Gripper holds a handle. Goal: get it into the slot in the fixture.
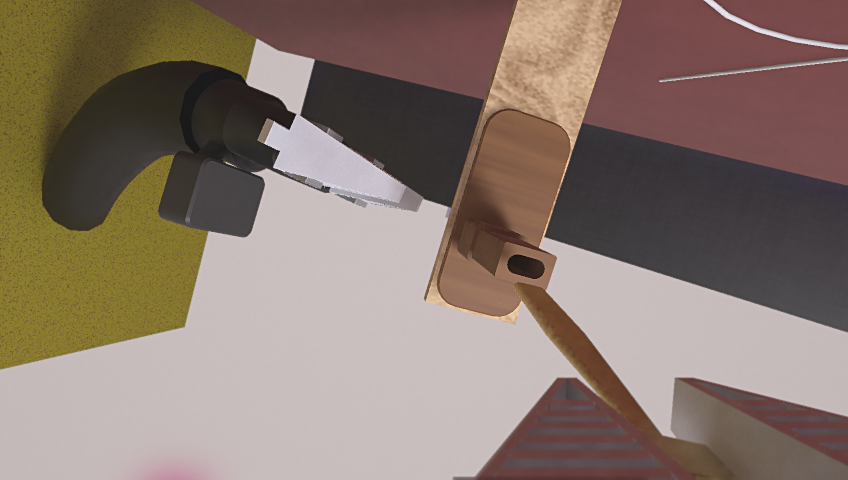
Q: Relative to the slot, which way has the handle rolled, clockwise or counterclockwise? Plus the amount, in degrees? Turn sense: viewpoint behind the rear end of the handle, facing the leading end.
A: 3° counterclockwise
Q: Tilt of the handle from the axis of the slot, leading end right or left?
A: right
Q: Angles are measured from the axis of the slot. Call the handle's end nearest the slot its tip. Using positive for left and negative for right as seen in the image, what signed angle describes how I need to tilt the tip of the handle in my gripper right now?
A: 8°
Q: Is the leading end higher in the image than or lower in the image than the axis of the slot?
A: lower
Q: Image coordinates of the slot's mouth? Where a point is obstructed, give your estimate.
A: (526, 266)
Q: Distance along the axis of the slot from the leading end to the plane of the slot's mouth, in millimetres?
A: 11.9 mm
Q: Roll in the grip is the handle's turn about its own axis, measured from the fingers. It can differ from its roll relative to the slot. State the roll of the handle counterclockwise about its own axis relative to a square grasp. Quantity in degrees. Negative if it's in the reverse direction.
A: -13
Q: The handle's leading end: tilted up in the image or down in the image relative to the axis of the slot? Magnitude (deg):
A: 0°
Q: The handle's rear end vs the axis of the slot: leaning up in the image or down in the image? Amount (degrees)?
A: 0°
